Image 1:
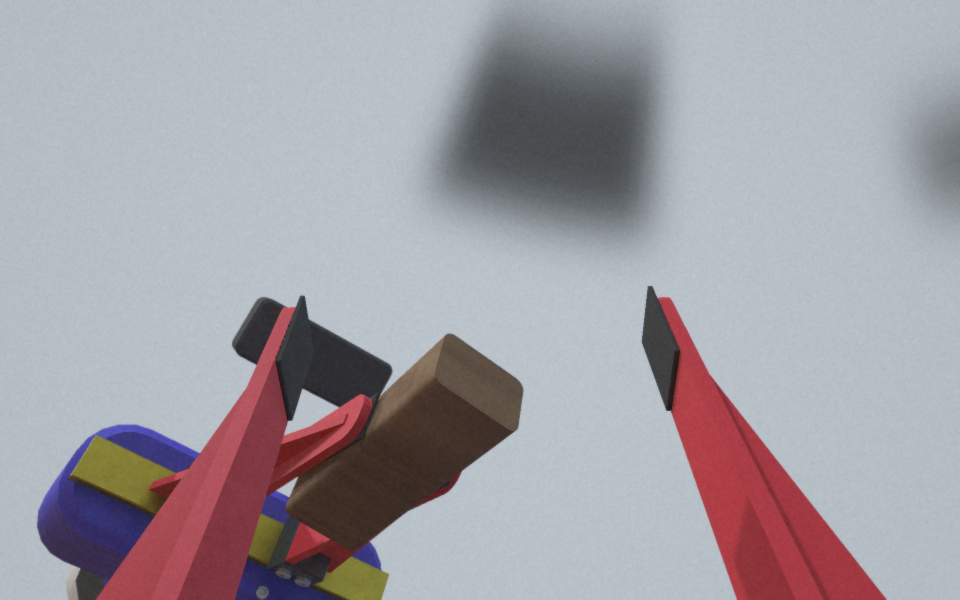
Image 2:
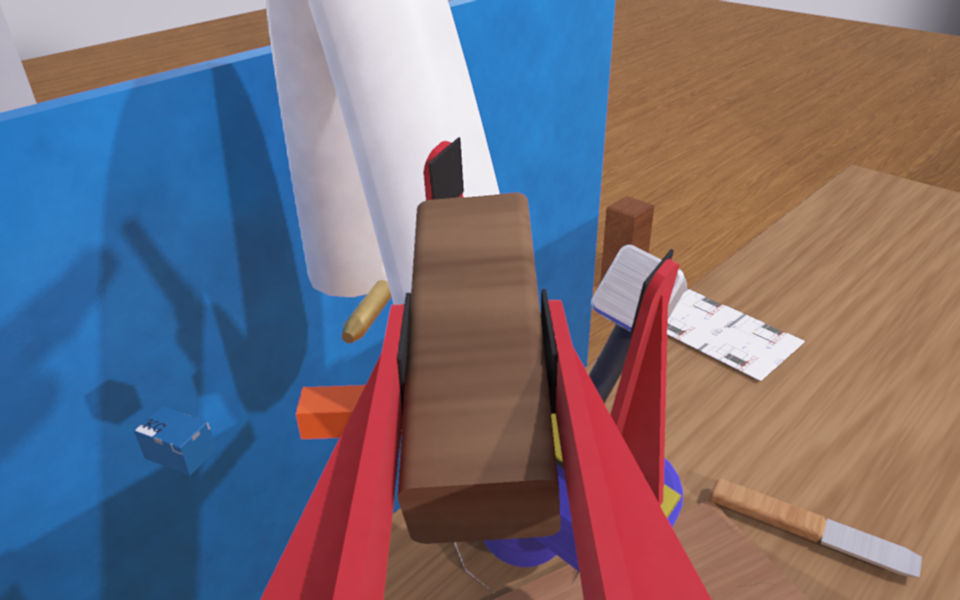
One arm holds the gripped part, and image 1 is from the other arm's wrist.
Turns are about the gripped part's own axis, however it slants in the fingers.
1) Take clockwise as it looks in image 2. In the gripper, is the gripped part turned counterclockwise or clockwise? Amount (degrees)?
Counterclockwise, 4.3°
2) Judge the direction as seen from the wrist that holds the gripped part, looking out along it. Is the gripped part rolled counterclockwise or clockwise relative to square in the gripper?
Counterclockwise
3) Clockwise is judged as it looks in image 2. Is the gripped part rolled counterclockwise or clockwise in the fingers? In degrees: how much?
Counterclockwise, 4.3°
